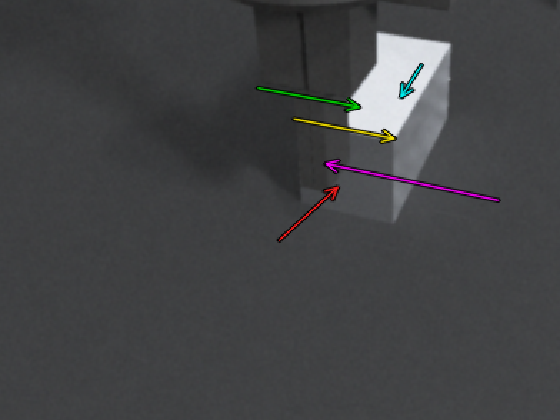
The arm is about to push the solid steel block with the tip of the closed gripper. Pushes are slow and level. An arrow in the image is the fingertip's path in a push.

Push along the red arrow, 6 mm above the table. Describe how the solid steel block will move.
It slides along with almost no turn.
